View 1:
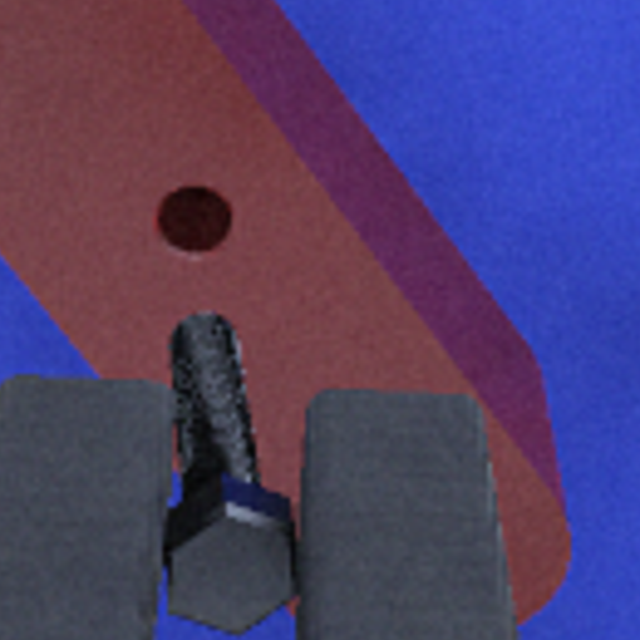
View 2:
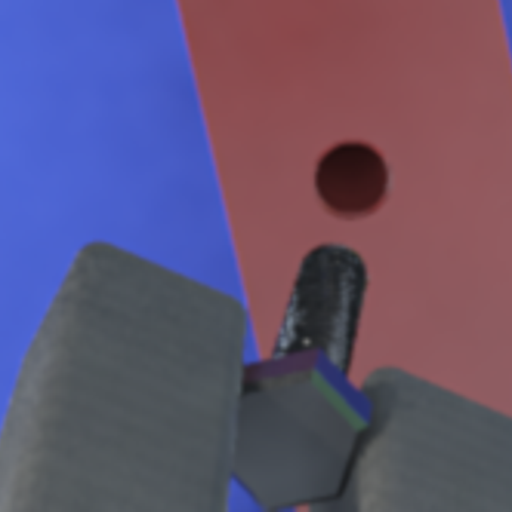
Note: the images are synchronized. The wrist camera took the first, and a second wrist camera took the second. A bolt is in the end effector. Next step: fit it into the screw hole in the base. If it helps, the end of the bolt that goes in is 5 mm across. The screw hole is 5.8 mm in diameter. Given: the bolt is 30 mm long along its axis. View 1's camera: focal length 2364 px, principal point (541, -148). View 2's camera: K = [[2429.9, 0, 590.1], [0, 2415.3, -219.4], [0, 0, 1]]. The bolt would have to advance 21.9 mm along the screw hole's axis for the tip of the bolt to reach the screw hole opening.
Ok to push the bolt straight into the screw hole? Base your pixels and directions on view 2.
Not yet. Swing the bolt's rear end 6° to the right, pivoting on its tip. Shift the bolt 2.0 mm to the right. Then guide it straight in.
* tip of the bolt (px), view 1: (203, 342)
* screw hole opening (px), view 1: (194, 222)
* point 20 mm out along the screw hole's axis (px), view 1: (179, 341)
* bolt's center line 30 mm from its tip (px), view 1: (232, 573)
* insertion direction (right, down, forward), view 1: [-0.09, -0.28, 0.96]
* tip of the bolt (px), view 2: (333, 275)
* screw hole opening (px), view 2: (351, 179)
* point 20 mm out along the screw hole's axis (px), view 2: (361, 263)
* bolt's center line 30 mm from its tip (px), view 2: (289, 443)
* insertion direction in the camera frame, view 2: [-0.13, -0.13, 0.98]
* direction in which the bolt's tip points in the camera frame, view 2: [-0.02, -0.11, 0.99]
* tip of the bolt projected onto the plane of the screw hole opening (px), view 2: (326, 182)
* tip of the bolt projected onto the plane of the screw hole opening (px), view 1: (217, 211)
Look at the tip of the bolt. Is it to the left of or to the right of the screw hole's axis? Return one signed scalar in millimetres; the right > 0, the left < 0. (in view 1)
1.6
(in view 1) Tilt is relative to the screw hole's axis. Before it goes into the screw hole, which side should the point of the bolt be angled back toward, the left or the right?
It should be angled back toward the right.
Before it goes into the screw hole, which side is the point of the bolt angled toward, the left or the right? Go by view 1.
It's angled toward the left.
